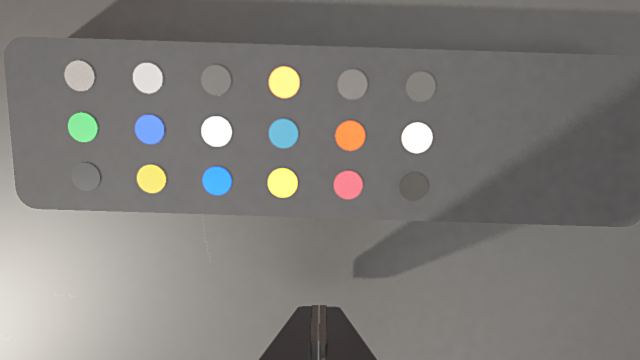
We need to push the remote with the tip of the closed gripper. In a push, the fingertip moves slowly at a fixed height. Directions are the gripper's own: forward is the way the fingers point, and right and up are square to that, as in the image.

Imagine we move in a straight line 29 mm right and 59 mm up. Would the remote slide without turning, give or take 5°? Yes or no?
No
